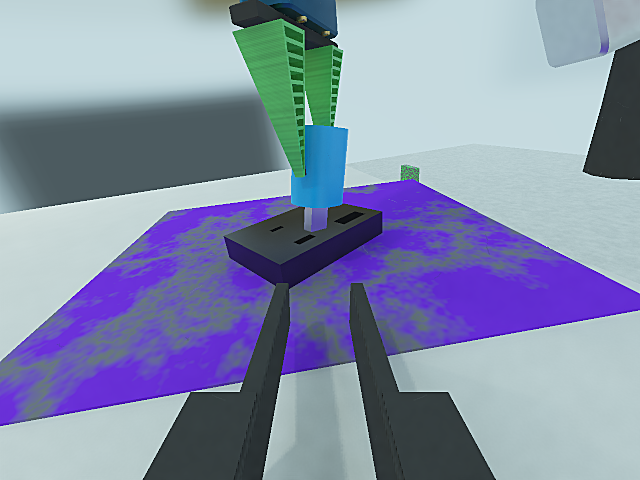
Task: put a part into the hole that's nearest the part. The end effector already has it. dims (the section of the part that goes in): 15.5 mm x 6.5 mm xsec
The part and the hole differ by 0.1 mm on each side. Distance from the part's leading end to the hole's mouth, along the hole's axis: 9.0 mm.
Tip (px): (315, 229)
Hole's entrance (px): (304, 239)
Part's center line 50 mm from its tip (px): (319, 151)
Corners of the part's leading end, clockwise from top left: (304, 229), (319, 226), (326, 228), (311, 232)
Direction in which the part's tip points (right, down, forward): [-0.06, 0.95, 0.32]
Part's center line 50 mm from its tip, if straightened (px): (306, 153)
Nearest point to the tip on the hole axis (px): (303, 227)
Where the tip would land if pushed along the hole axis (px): (316, 240)

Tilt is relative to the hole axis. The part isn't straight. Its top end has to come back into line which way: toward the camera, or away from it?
toward

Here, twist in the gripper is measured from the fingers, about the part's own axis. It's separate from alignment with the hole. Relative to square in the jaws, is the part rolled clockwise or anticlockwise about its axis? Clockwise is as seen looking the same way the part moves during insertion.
Clockwise

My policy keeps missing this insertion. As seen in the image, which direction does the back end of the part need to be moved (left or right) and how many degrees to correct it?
Left, 9 degrees

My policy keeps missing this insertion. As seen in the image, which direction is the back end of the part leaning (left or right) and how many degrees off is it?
Right, 9 degrees

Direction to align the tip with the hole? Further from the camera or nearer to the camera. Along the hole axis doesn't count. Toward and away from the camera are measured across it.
Further
